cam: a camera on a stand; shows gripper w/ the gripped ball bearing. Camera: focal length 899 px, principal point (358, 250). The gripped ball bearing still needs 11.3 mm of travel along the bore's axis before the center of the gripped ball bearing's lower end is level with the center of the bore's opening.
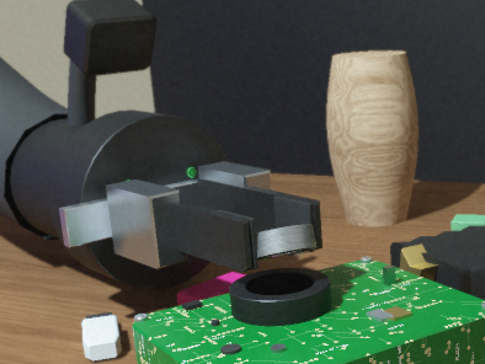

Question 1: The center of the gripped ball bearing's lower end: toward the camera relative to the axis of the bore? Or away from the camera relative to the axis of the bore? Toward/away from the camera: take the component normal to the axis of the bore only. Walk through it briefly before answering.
Lower end at (284, 254), bore at (279, 283)
Gap along the axis ≈ 11.3 mm
Pushed straight in, it lands at (286, 280)
Its miss has a component of 2.8 px away from the camera
Scale that way ≈ 0.77 px/mm
Offset = 2.8 / 0.77 = 3.6 mm
Final answer: away

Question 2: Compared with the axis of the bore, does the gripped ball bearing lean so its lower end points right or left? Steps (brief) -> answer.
Lower end at (284, 254)
10 mm back along its center line: (279, 230)
If it were straight, that would be at (282, 230)
The difference has a component of 2.7 px left
At about 2.46 px/mm, that's 2.7 / 2.46 = 1.1 mm
Its tail end leans asin(1.1 / 10) = 6° that way, so its lower end points right
Final answer: right

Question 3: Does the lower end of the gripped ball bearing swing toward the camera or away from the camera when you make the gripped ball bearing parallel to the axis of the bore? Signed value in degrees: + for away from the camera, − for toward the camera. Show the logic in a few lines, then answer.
Lower end at (284, 254)
10 mm back along its center line: (279, 230)
If it were straight, that would be at (282, 230)
The difference has a component of 2.2 px away from the camera
At about 0.64 px/mm, that's 2.2 / 0.64 = 3.4 mm
Its tail end leans asin(3.4 / 10) = 20° that way, so its lower end points toward the camera
Final answer: 20
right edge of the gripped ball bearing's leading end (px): (316, 247)
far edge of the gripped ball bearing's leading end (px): (285, 255)
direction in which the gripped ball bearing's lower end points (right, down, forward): [0.19, 0.98, -0.06]
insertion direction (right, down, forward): [0.05, 0.96, 0.29]
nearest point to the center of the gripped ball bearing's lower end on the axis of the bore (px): (277, 257)
